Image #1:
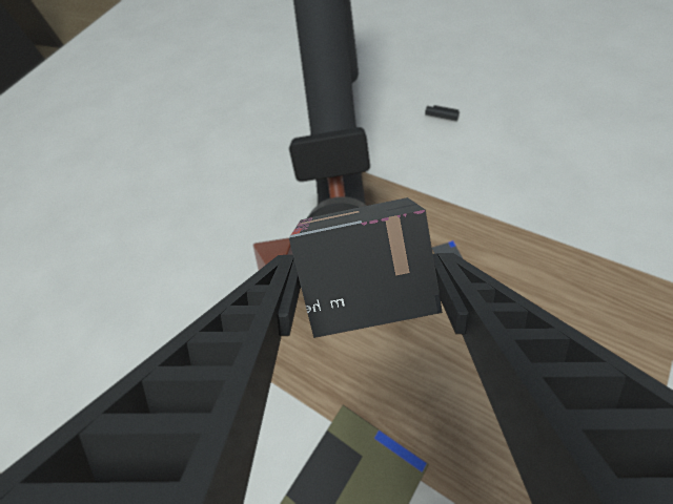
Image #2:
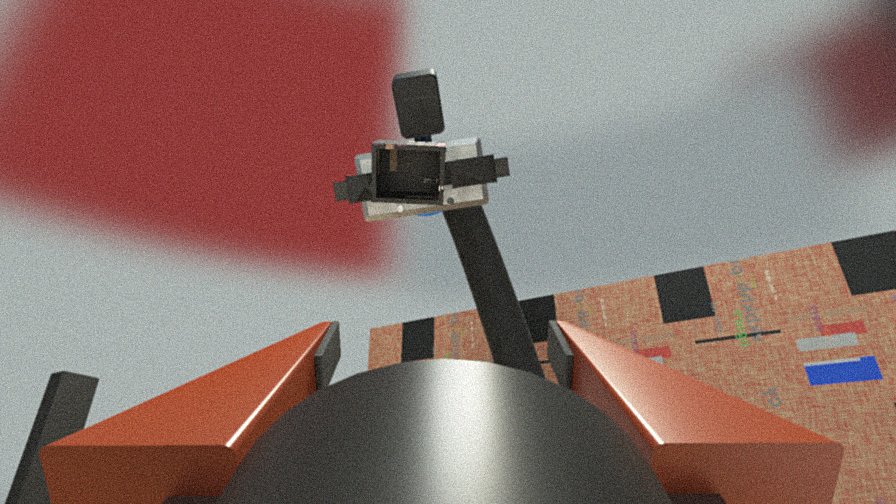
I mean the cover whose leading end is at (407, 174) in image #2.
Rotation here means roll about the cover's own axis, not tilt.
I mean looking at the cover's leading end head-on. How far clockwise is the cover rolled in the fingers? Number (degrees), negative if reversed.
11
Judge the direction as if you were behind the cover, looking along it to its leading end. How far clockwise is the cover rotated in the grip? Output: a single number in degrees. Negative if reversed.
-11
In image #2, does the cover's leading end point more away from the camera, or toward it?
Toward
